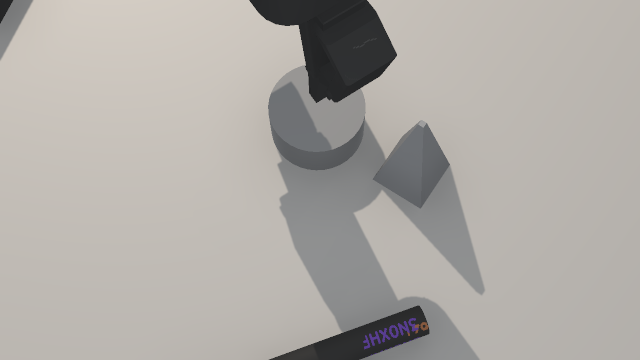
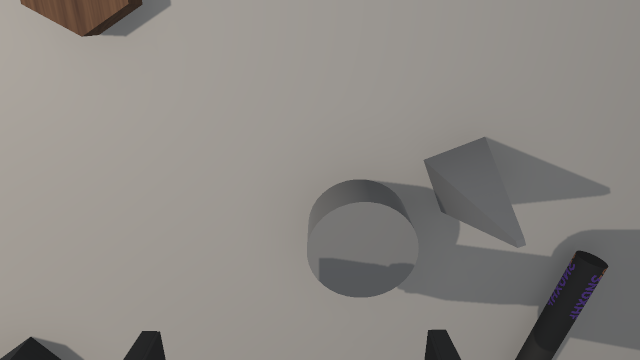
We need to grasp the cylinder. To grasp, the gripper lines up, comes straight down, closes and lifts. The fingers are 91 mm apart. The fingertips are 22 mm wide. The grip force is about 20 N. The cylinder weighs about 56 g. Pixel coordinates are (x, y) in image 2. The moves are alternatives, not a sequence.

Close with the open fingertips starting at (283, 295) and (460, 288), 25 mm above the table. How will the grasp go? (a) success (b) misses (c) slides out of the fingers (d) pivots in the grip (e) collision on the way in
c

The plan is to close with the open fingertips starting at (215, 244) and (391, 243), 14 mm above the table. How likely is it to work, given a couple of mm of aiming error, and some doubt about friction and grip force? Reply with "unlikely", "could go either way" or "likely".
unlikely

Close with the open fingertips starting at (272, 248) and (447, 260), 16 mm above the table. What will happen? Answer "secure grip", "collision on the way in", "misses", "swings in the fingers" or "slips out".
secure grip
